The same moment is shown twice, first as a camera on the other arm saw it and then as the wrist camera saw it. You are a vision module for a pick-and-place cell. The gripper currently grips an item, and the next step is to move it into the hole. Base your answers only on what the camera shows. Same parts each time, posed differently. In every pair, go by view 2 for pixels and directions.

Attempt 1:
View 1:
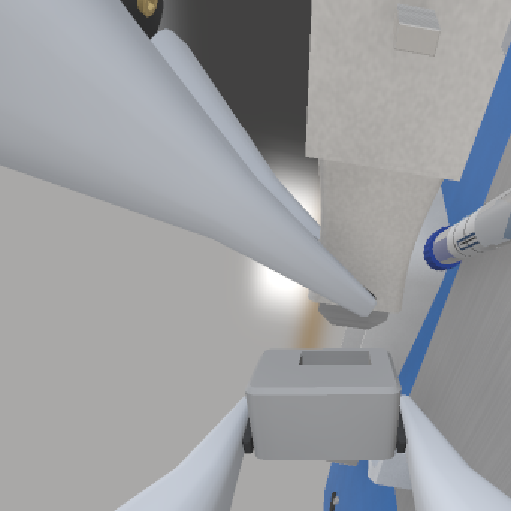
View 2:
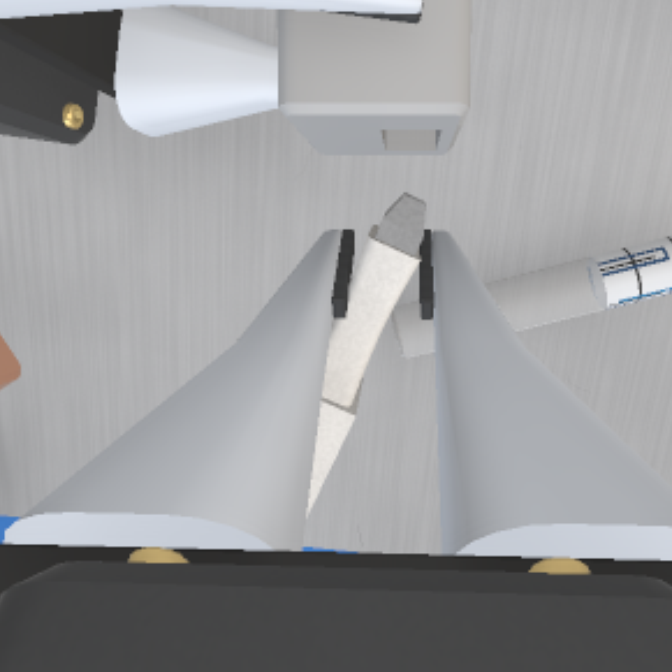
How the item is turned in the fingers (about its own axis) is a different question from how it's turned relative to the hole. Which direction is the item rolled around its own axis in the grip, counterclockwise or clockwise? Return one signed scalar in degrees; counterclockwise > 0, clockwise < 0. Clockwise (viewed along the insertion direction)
-0.5
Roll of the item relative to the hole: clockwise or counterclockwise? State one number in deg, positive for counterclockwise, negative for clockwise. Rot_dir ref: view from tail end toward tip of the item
-2.3
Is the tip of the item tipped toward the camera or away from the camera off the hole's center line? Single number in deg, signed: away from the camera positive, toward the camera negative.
-7.9
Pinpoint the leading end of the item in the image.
(415, 198)
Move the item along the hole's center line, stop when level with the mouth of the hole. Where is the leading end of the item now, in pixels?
(415, 145)

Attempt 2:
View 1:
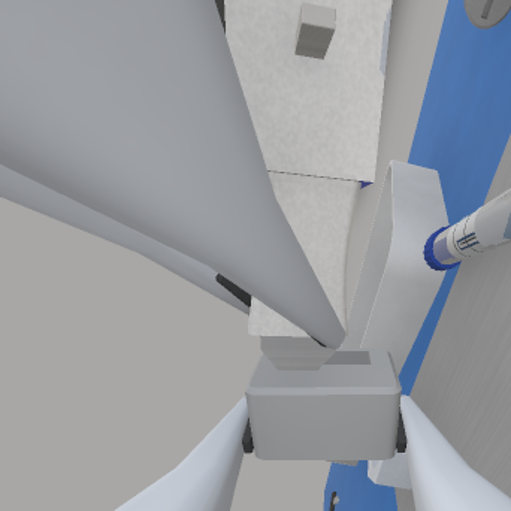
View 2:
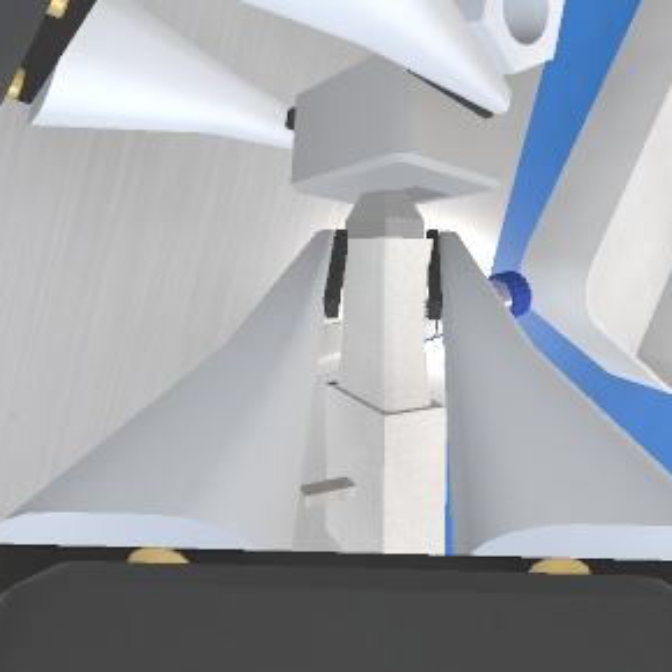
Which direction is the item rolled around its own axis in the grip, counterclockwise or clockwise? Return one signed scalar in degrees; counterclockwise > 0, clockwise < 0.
-30.2
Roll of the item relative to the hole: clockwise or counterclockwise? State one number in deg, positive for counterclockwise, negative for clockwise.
11.8
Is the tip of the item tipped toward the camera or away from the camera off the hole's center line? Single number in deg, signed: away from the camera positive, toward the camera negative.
-7.8
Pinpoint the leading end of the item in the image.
(382, 192)
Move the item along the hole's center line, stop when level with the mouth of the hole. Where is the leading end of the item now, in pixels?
(383, 178)

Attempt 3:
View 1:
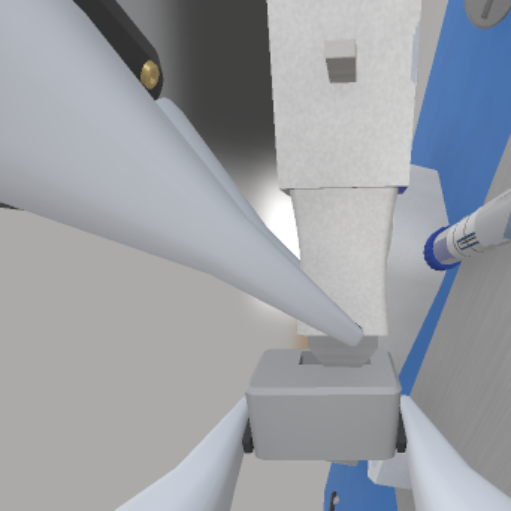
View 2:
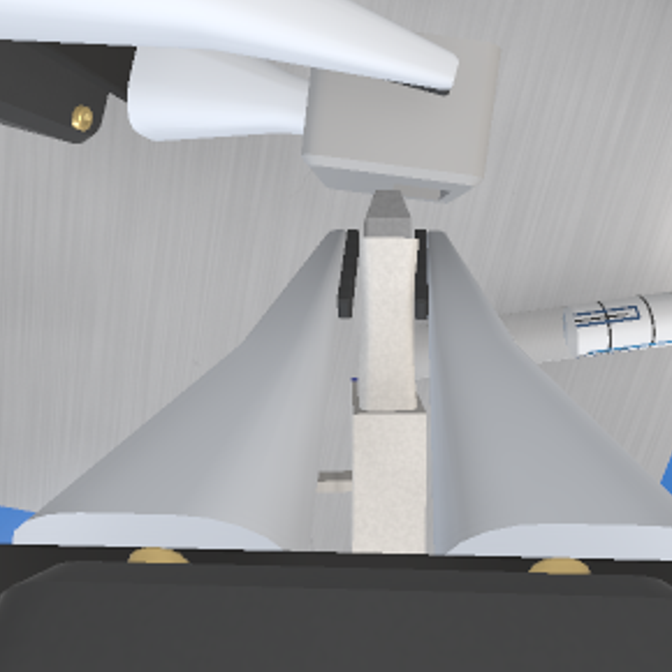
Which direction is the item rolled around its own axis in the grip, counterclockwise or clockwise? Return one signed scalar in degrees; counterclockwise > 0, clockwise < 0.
-6.3
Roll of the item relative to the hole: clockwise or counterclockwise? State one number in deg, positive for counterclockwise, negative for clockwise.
-3.1
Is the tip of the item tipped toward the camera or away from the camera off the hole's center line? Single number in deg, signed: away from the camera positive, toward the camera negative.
-0.4
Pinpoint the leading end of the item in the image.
(386, 192)
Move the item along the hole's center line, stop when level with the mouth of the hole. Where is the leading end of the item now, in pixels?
(386, 189)
